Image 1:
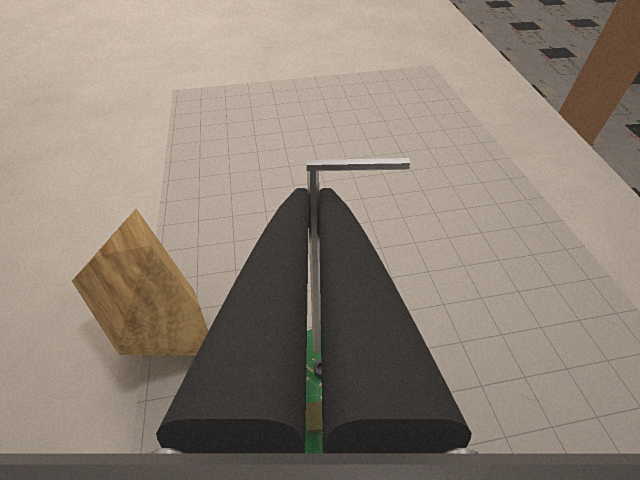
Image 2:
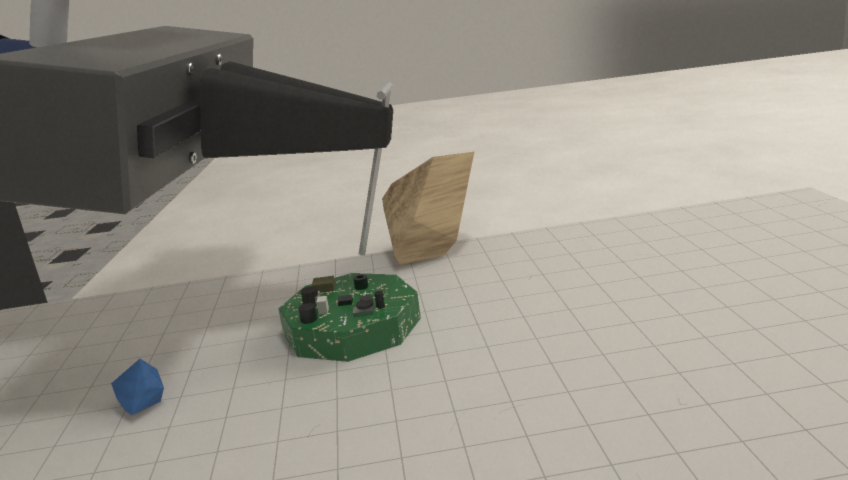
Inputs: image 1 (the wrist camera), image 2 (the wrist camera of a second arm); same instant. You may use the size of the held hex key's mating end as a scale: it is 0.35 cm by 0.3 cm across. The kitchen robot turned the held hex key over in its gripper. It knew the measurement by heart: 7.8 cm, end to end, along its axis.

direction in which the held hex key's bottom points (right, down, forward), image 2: [-0.17, 0.92, 0.34]
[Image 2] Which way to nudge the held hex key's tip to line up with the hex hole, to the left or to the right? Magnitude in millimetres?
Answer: 2 mm left
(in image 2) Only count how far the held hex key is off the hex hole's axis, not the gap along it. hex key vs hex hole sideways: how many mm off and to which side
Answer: 2 mm, right
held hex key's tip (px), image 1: x=317, y=350
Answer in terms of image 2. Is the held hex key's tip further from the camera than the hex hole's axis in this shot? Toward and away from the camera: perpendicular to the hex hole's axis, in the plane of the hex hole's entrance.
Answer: yes
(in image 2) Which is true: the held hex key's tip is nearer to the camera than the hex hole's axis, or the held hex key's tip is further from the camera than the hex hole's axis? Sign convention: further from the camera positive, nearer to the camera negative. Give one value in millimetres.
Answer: 1
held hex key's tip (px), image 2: x=361, y=254
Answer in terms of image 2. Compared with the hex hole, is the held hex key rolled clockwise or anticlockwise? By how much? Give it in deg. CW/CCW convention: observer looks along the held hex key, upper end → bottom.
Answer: Hard to tell from this view: probably between 28° clockwise and 0°. I'd look again from closer, or from another side.
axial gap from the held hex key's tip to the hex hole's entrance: 10 mm
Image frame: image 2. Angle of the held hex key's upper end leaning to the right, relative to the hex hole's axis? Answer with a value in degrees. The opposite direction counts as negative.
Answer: 16
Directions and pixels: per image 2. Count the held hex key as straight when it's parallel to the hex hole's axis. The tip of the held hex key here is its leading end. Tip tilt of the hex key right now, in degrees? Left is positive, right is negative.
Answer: +16°
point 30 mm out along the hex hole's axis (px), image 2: x=350, y=215
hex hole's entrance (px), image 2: x=360, y=276
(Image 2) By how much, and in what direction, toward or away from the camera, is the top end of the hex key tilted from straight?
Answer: 2° toward the camera
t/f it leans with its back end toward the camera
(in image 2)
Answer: true
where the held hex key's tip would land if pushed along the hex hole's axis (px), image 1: x=317, y=361
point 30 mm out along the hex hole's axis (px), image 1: x=322, y=332
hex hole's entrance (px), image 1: x=321, y=366
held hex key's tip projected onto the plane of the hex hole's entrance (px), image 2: x=365, y=275
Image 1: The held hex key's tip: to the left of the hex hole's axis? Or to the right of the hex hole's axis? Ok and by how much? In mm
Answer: 2 mm left
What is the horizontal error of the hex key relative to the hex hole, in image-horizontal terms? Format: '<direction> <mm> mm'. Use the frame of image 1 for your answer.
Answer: left 2 mm
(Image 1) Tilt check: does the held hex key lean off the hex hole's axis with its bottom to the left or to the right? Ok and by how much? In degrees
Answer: 1° right
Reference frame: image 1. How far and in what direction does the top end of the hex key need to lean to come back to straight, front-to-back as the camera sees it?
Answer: 17° toward the camera
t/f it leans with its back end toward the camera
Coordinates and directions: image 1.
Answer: false
